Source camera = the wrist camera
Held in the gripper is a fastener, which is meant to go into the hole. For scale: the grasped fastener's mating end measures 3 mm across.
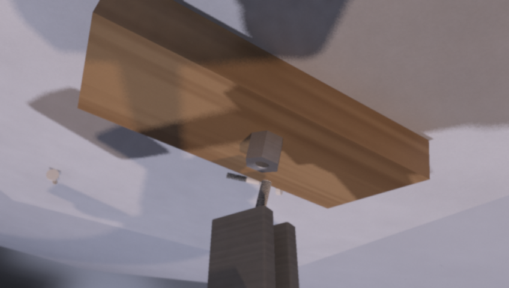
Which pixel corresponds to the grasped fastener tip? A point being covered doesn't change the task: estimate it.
(266, 182)
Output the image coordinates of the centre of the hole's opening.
(261, 165)
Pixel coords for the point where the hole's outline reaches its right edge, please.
(268, 166)
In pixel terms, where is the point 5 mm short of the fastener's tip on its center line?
(262, 197)
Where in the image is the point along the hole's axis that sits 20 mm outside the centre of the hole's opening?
(247, 233)
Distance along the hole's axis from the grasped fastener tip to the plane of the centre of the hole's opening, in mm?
4.6 mm
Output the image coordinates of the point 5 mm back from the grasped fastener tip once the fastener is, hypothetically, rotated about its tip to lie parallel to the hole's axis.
(263, 198)
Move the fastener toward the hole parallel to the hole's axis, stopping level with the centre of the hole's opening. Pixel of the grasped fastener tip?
(269, 167)
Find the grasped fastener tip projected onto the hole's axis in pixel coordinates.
(258, 179)
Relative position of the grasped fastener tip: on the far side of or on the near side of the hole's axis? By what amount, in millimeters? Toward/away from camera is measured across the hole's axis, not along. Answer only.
0.6 mm to the far side
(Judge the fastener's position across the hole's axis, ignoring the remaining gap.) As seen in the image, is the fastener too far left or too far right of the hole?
Too far right
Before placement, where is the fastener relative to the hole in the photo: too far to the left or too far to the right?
It's too far to the right.
